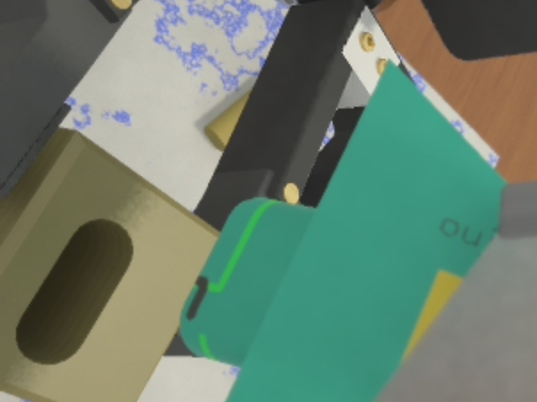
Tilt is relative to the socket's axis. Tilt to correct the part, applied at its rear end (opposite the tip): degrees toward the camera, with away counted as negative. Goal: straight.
9°
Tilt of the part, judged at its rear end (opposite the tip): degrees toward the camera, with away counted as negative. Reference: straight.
-9°
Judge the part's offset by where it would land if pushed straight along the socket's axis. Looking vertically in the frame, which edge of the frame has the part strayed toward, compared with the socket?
The top edge
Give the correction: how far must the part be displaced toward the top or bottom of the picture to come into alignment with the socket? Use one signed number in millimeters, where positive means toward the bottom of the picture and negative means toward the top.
+9.5 mm
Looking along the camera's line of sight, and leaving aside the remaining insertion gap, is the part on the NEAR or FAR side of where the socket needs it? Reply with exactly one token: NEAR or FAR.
FAR
